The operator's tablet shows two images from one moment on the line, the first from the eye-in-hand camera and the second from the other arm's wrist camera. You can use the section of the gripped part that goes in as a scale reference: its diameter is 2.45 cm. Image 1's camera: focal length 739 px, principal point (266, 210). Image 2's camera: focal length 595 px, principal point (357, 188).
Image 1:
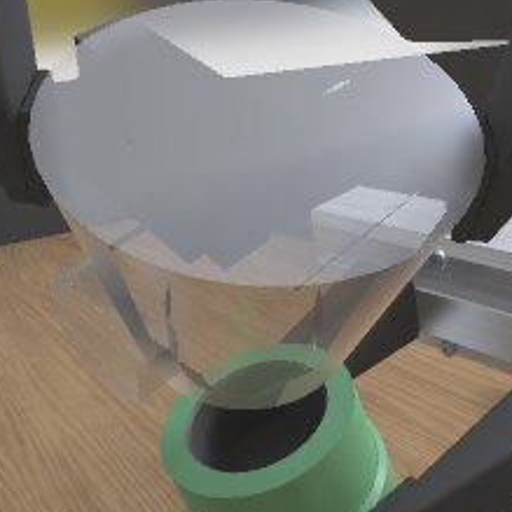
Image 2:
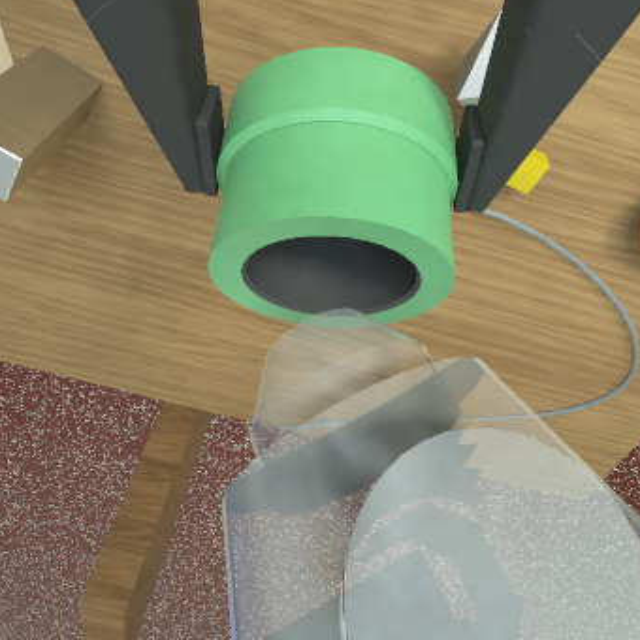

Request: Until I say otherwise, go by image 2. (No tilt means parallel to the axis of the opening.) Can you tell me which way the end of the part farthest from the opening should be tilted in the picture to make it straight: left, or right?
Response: Left
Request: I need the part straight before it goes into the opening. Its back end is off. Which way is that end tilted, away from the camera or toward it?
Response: Toward the camera.
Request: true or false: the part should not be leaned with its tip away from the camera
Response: true
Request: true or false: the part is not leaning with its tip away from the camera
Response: false
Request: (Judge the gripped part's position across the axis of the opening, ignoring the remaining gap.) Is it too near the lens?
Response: Yes
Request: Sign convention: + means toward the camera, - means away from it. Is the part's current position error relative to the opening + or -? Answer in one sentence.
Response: The error is +.
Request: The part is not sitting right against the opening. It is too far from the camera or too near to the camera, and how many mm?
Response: Too near to the camera, by 1.9 mm.
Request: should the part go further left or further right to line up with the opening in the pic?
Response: further right
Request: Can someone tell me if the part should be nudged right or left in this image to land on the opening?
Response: It should be nudged right.
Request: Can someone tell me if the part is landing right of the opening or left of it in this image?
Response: It's landing left of it.
